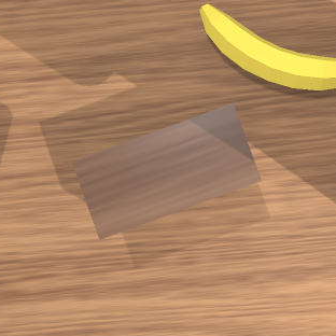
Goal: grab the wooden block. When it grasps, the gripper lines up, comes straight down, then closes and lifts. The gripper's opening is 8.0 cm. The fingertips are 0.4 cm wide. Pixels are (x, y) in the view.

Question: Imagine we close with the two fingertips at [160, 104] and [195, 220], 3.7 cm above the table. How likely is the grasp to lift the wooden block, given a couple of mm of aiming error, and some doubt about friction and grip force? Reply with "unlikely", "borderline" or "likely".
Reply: likely
